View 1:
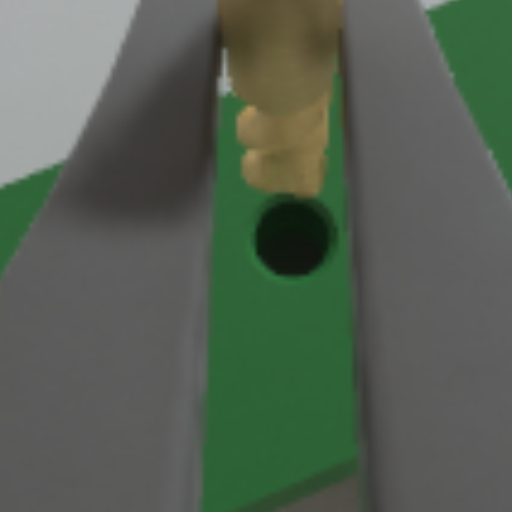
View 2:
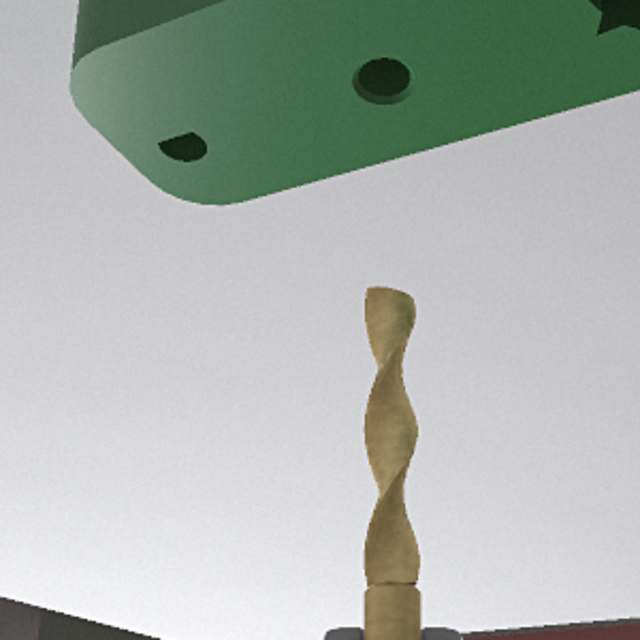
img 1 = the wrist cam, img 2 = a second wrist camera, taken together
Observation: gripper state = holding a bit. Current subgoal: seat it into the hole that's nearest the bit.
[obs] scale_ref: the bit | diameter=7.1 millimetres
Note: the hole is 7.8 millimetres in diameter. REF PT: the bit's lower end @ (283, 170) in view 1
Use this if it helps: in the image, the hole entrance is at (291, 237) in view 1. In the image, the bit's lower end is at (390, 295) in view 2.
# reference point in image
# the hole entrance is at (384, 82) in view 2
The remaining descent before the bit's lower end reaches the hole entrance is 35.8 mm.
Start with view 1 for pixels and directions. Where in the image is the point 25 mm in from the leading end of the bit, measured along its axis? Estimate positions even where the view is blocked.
(282, 113)
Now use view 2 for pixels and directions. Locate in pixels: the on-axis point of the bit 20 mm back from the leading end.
(391, 427)
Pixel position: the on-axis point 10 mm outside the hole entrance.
(384, 139)
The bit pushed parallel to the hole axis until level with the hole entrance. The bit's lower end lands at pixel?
(389, 79)
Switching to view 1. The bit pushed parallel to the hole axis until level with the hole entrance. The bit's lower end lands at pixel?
(283, 243)
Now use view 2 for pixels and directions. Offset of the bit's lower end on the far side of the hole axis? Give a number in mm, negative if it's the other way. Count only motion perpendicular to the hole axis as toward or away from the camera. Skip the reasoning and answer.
-0.5
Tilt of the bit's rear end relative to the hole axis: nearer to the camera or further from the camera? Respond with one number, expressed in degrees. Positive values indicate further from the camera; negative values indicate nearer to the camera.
-2.3
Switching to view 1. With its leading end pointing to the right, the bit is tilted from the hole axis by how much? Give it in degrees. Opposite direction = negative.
0.2
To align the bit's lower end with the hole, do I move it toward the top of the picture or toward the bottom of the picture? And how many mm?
0.5 mm up
